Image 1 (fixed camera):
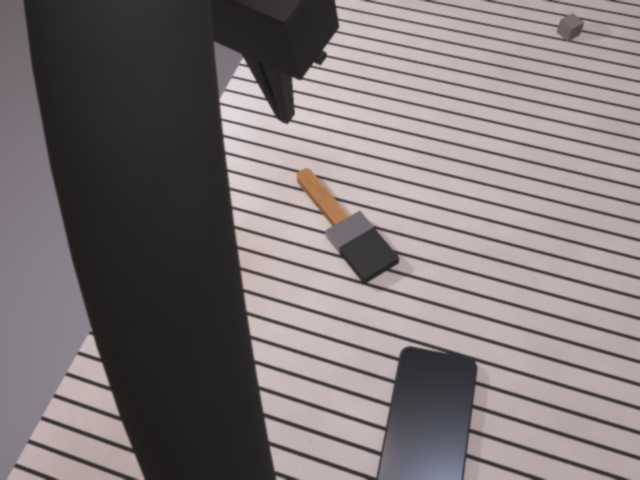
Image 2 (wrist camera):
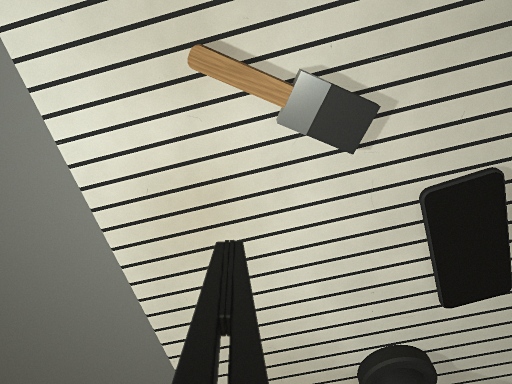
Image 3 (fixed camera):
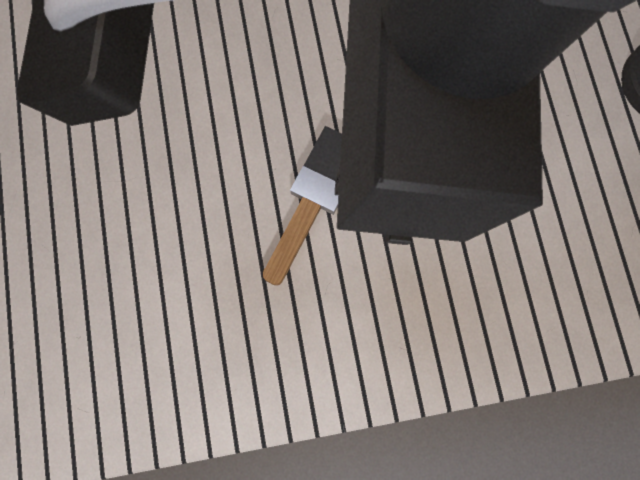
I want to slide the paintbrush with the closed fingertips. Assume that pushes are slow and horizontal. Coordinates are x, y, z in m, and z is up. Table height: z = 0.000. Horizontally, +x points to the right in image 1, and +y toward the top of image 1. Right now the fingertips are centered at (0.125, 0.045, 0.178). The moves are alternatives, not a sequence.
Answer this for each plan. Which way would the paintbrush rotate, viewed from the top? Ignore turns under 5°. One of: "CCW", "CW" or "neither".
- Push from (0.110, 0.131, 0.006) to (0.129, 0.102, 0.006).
neither
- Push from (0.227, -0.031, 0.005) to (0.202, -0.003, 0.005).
neither
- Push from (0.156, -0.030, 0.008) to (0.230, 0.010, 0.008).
CCW
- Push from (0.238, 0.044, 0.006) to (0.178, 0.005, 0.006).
CW
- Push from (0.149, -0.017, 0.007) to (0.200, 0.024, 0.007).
CCW
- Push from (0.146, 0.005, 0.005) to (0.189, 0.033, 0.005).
CCW
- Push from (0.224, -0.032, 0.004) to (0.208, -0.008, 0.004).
neither
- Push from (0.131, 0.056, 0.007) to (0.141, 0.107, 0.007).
CW
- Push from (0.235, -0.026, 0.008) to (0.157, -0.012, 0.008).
CW
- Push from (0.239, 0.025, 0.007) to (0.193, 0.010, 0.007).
CW
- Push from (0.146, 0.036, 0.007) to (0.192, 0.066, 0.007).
CW
